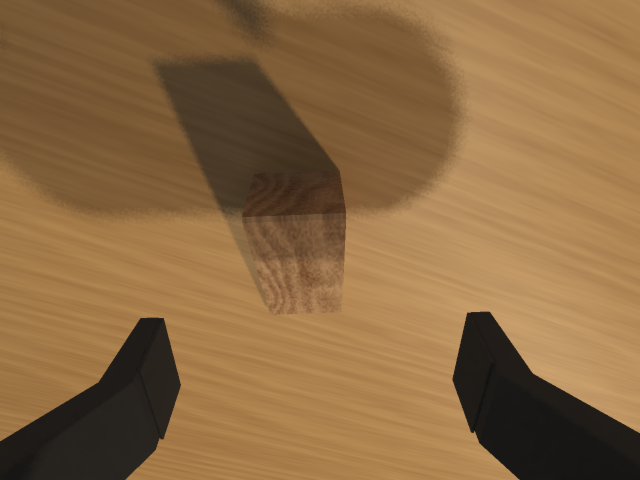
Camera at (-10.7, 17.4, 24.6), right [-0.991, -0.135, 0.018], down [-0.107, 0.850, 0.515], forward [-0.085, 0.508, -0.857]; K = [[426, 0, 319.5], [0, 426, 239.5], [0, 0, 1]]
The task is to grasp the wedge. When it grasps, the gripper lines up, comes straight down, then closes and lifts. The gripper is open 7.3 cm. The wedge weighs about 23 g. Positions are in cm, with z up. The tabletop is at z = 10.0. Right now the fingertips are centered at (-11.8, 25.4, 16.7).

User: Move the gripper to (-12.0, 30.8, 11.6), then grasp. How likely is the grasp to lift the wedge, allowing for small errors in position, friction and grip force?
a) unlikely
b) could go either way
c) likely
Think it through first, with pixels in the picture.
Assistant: Open fingertips: (216, 354) and (388, 351)
Their height above the table: 1.6 cm
Way in: clear.
Between the pads: nothing. They close 1.2 cm short of it.
Answer: a

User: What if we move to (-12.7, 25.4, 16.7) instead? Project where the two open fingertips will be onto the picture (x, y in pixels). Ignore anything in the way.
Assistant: (209, 356) and (493, 350)

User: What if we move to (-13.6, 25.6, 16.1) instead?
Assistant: (244, 347) and (511, 342)
